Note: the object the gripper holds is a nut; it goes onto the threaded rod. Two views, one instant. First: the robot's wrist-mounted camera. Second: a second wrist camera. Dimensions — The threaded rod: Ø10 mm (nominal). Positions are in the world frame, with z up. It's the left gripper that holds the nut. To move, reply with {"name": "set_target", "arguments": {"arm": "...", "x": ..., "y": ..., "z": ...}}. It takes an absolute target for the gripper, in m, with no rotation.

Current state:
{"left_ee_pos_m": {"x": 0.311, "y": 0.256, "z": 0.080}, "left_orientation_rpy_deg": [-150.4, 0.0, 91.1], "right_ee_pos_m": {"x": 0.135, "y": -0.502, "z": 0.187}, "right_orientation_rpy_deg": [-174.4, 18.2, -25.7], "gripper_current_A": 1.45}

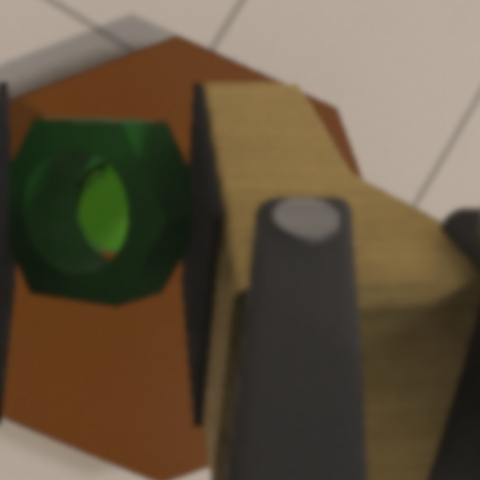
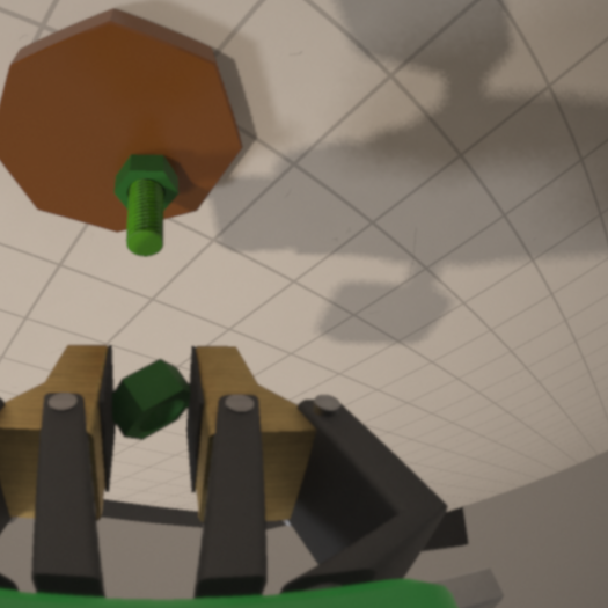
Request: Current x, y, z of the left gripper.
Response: {"x": 0.311, "y": 0.256, "z": 0.080}

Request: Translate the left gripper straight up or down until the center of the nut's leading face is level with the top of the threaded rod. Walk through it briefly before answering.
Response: Now at {"x": 0.311, "y": 0.256, "z": 0.080}
Move by {"x": 0.000, "y": 0.000, "z": -0.037}
x: 0.311 + 0.000 = 0.311
y: 0.256 + 0.000 = 0.256
z: 0.080 - 0.037 = 0.043
Answer: {"name": "set_target", "arguments": {"arm": "left", "x": 0.311, "y": 0.256, "z": 0.043}}
